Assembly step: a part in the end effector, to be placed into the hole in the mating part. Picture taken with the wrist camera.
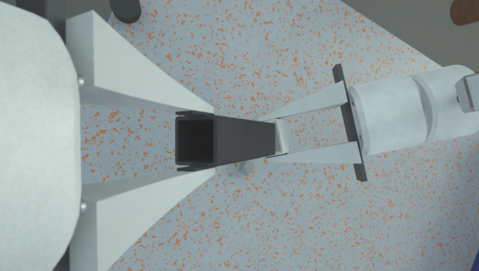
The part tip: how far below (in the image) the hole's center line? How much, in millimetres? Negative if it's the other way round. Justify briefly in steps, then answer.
Tip at (260, 139), hole at (263, 139)
Gap along the axis ≈ 23.1 mm
Pushed straight in, it lands at (268, 138)
Its miss has a component of 0.8 px toward the top of the picture
Scale that way ≈ 0.97 px/mm
Offset = 0.8 / 0.97 = 0.8 mm
So: -0.8

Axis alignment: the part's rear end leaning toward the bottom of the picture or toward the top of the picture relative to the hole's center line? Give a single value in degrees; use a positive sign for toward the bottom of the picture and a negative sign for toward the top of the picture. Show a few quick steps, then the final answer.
Tip at (260, 139)
50 mm back along its center line: (236, 139)
If it were straight, that would be at (237, 142)
The difference has a component of 2.2 px toward the top of the picture
At about 1.28 px/mm, that's 2.2 / 1.28 = 1.7 mm
Its rear end leans asin(1.7 / 50) = 2° that way, so its tip points toward the bottom of the picture
So: -2

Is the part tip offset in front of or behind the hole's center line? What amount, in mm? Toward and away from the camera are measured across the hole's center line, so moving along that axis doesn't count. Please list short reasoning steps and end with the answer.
Tip at (260, 139), hole at (263, 139)
Gap along the axis ≈ 23.1 mm
Pushed straight in, it lands at (268, 138)
Its miss has a component of 4.9 px toward the viewer
Scale that way ≈ 0.91 px/mm
Offset = 4.9 / 0.91 = 5.4 mm
So: In front, 5.4 mm

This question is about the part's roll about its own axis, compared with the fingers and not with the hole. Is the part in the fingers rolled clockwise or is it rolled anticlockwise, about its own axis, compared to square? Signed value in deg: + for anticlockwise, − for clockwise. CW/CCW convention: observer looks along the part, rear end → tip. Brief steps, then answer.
Across its tip, its midline runs from (260, 123) to (260, 154)
Square in the fingers, that would run from (259, 123) to (260, 154)
So it's rolled about 2° clockwise
So: -2

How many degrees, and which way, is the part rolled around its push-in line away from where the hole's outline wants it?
11° clockwise.

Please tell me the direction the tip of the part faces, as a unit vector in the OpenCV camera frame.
[0.44, 0.00, 0.90]
